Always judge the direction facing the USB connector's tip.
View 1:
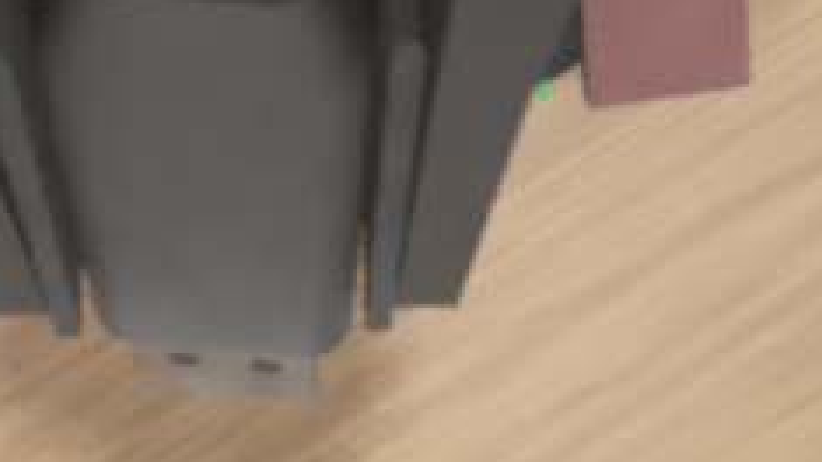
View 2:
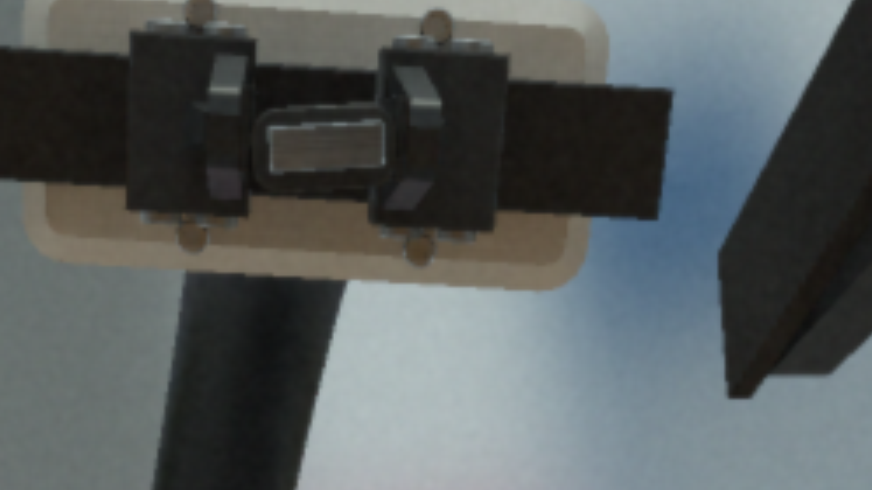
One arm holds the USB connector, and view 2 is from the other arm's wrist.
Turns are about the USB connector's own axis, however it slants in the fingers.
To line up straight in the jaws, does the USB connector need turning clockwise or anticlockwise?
clockwise
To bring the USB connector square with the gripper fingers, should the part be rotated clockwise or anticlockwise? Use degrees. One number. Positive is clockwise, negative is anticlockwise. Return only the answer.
6
